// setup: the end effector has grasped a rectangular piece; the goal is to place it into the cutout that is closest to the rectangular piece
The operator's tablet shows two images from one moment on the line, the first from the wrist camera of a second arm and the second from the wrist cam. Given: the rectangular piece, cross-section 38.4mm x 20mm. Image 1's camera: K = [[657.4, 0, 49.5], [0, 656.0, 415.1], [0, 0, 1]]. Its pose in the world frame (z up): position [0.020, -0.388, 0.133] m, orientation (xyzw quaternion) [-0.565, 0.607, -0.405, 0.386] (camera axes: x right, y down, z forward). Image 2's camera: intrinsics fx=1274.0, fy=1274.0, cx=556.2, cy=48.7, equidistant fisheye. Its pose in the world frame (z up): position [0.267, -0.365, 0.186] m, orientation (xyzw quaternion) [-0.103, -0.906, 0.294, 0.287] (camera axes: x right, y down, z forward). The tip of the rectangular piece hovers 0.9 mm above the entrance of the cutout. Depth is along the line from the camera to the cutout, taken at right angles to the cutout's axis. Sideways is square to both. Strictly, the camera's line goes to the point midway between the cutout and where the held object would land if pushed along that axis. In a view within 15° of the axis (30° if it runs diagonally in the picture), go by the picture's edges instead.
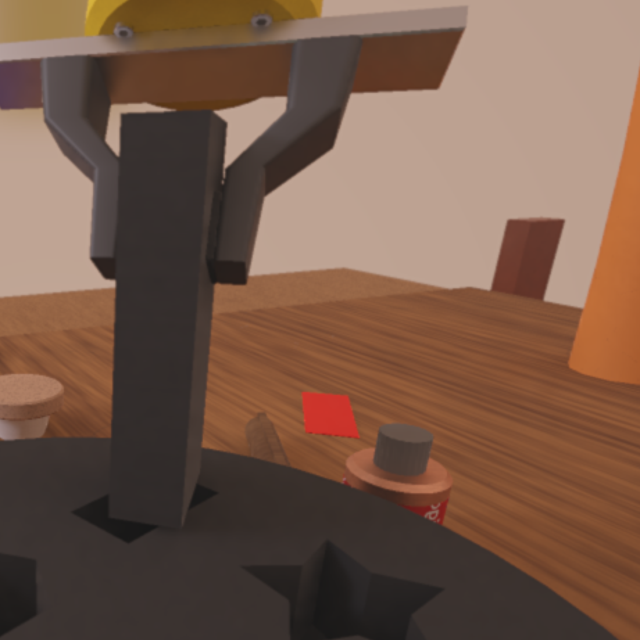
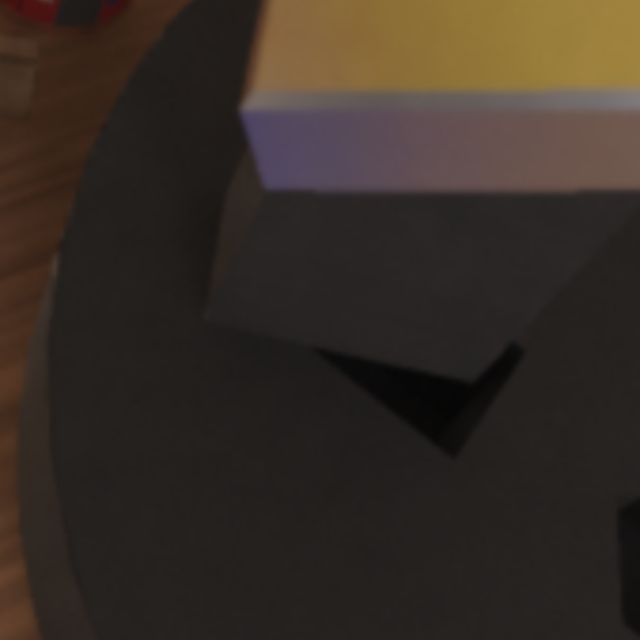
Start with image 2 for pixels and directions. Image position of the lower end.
(348, 289)
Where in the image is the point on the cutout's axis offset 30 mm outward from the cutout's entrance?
(464, 207)
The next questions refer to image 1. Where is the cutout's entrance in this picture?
(146, 502)
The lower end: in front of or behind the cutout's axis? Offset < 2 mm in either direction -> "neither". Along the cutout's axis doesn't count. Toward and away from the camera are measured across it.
Behind
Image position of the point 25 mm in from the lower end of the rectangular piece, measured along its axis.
(161, 414)
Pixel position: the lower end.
(157, 493)
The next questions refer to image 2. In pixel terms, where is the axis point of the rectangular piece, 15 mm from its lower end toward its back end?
(382, 237)
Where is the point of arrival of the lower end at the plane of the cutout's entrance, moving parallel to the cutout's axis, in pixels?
(345, 292)
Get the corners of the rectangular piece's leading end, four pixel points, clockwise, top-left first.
(225, 195), (477, 260), (473, 381), (204, 320)
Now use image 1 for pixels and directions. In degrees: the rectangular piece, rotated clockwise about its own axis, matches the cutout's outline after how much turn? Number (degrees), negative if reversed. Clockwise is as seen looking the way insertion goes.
29
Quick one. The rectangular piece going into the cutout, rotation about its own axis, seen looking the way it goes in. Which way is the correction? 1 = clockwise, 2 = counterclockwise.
1
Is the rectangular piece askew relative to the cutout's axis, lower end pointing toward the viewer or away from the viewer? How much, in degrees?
Toward, 2°
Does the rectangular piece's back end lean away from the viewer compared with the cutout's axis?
Yes
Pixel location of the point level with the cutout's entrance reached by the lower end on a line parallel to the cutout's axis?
(157, 495)
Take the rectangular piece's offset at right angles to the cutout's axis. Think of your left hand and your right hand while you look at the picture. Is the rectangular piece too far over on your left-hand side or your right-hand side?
It's too far over on the right-hand side.
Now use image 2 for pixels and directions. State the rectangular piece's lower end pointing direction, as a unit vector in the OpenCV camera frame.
[-0.43, 0.60, 0.68]
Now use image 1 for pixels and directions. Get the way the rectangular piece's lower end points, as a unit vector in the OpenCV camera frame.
[0.01, 0.94, 0.34]
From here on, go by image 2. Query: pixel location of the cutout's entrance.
(377, 314)
